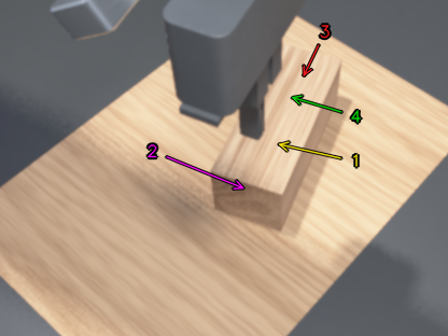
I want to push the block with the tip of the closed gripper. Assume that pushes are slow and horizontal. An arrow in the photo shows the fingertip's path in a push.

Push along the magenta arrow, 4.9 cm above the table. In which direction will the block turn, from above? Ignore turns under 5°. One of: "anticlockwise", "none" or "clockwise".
anticlockwise

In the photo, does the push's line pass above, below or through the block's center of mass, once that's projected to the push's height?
Below it

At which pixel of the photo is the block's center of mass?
(279, 133)

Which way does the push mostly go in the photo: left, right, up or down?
right
